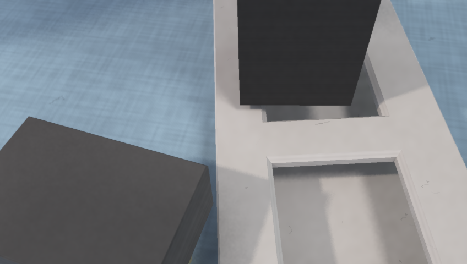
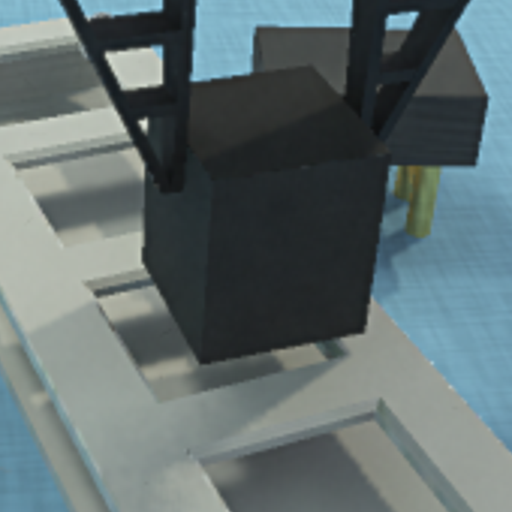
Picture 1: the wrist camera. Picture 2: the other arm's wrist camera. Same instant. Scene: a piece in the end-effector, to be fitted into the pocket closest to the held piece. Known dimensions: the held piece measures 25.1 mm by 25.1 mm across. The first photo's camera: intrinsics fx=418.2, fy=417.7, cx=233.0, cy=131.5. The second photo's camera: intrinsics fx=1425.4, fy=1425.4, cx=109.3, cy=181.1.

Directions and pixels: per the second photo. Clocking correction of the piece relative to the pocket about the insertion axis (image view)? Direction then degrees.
CCW 4.0 deg
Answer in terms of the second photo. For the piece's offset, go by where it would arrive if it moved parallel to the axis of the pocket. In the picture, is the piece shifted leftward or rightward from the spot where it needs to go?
It's shifted rightward.
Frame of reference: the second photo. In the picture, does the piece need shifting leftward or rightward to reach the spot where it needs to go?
It needs shifting leftward.
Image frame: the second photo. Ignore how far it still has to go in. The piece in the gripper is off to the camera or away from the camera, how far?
Away from the camera, 2.6 mm.
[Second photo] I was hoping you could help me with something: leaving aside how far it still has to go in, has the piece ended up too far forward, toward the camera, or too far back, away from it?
back
